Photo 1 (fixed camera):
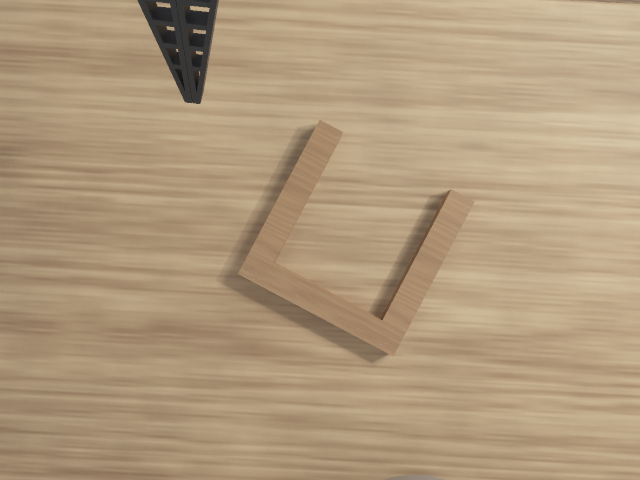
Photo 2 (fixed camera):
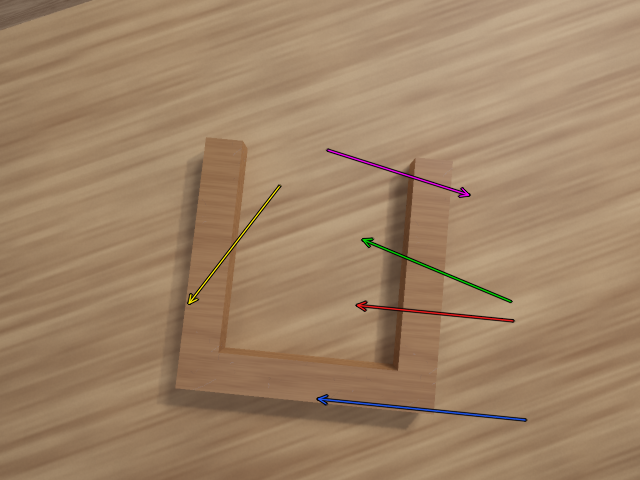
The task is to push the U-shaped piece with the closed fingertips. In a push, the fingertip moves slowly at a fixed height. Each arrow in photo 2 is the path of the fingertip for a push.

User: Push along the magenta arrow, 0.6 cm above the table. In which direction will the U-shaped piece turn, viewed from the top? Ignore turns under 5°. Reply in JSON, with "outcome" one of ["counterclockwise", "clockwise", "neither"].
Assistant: {"outcome": "clockwise"}
